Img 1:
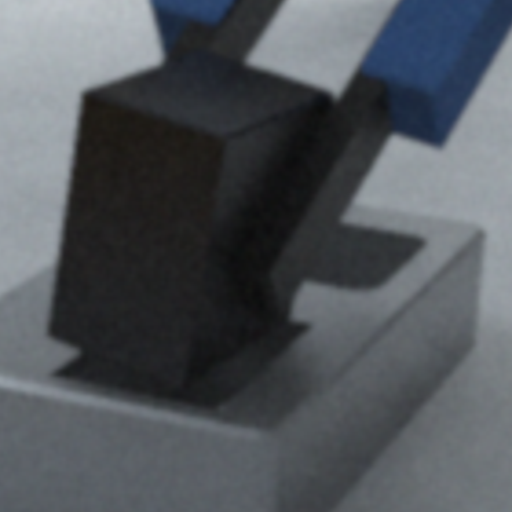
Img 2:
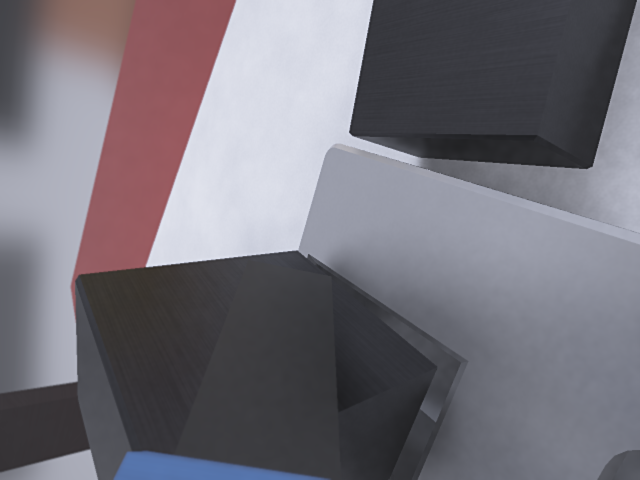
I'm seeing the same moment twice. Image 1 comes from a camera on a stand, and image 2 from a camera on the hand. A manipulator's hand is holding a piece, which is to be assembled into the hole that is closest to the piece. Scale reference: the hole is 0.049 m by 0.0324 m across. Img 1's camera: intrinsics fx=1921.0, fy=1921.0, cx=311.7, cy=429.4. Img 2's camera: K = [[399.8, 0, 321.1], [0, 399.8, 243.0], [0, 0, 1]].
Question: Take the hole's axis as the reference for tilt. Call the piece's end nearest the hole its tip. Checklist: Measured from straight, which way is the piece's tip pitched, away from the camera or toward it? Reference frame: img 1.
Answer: The tip is pitched 3° away from the camera.
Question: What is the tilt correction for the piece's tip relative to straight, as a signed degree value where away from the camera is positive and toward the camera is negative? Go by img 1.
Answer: -3°
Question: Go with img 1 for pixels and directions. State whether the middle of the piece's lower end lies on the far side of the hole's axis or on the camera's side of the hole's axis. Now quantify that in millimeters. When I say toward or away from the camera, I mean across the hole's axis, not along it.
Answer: 0.5 mm to the far side
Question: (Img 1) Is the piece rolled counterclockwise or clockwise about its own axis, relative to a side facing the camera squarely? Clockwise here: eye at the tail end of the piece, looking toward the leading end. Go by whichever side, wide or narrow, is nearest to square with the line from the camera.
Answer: clockwise
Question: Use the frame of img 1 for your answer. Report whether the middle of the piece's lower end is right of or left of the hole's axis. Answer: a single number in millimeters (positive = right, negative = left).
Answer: -3.2
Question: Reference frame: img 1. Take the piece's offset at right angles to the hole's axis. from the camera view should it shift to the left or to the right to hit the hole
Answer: to the right
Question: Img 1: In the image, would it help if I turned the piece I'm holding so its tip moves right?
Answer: Yes
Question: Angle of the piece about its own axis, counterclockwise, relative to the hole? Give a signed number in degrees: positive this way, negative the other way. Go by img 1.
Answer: -5
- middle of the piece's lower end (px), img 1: [172, 330]
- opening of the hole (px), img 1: [187, 348]
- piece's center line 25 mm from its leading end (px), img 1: [192, 217]
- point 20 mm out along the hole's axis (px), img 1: [190, 256]
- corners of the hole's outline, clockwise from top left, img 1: [61, 374], [165, 299], [303, 325], [212, 405]
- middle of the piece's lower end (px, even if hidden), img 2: [341, 351]
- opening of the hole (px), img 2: [349, 362]
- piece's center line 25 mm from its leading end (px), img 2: [248, 382]
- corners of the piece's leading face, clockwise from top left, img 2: [300, 253], [435, 366], [390, 471], [280, 342]
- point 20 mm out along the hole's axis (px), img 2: [284, 375]
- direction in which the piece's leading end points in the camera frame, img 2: [0.78, -0.08, 0.62]
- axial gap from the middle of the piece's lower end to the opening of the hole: 3.6 mm
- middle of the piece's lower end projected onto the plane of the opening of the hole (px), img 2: [351, 349]
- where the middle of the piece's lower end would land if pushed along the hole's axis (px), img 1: [171, 347]
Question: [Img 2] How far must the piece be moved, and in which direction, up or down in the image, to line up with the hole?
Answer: 2.9 mm down
